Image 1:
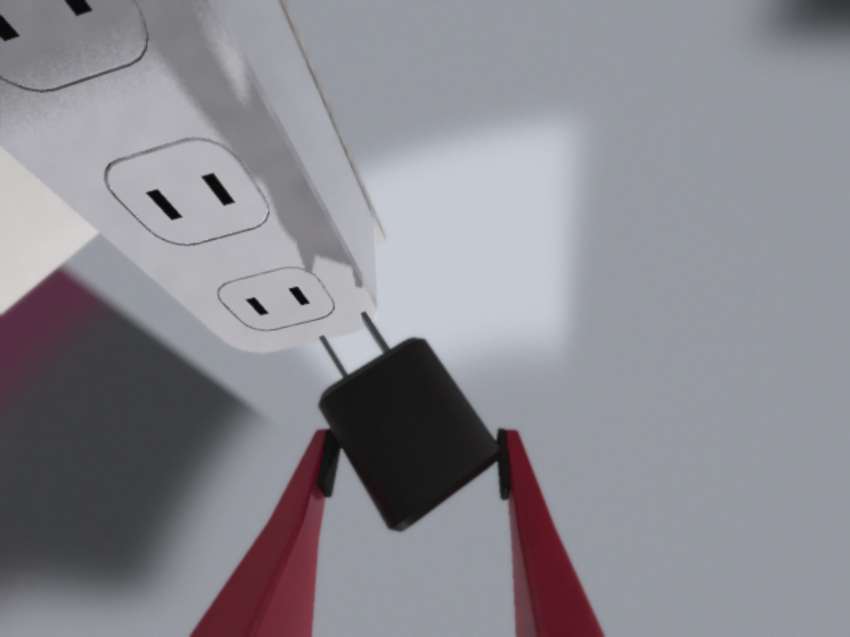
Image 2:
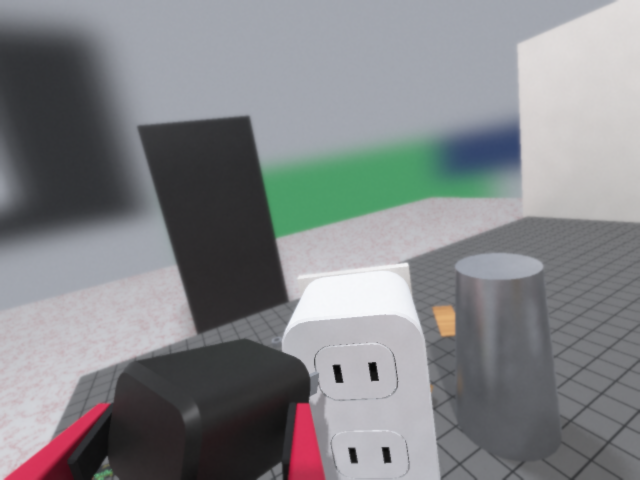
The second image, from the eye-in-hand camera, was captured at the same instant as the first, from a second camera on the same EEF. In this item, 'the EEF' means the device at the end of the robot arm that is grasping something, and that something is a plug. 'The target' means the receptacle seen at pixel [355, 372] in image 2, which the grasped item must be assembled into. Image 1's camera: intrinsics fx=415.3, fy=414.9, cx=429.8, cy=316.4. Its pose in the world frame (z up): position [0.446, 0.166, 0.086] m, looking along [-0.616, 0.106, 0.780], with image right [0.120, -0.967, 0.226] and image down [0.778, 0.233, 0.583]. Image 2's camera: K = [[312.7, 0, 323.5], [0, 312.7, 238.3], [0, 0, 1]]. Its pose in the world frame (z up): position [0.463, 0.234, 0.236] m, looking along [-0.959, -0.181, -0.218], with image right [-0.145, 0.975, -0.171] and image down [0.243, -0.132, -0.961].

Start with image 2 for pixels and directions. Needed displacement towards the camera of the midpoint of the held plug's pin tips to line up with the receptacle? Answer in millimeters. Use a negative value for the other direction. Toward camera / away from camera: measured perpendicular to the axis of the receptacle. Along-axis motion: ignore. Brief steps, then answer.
Image 2: tip at [301, 375], receptacle at [355, 372]
Image 1: tip at [343, 327], receptacle at [278, 301]
Let g be the gap along the axis, d the offset away from image 2's camera, and s the offset to the right in image 2
s ≈ -18.0 mm
In image 2 it looks 2.7 mm out along the axis: 0.6 g + 0.79 d + 0.1 s = 2.7
In image 1 it looks 4.5 mm out along the axis: 0.77 g - 0.62 d + 0.17 s = 4.5
Solving: g = 8.9 mm, d = -1.1 mm
Final answer: -1.1
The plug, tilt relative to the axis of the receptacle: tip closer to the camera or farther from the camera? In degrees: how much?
15° farther
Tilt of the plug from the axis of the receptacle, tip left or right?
right
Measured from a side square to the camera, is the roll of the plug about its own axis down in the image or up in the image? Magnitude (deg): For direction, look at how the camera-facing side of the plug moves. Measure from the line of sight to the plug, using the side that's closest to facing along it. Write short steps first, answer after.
Across its tip, its midline runs from [300, 385] to [302, 365]
Square to the camera, that would run from [304, 385] to [298, 365]
So it's rolled about 34° down in the image
Final answer: 34° down
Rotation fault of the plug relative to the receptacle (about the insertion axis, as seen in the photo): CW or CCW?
CW
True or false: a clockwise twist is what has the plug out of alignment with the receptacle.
True
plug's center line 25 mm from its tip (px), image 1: [391, 403]
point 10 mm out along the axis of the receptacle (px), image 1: [274, 329]
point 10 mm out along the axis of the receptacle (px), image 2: [354, 392]
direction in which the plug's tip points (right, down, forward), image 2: [0.56, 0.10, 0.82]
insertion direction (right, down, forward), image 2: [0.14, -0.24, 0.96]
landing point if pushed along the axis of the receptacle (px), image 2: [306, 359]
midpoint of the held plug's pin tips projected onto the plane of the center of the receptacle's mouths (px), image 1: [343, 302]
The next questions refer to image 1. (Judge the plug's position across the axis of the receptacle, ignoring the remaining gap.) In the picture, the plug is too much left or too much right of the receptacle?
Too much right
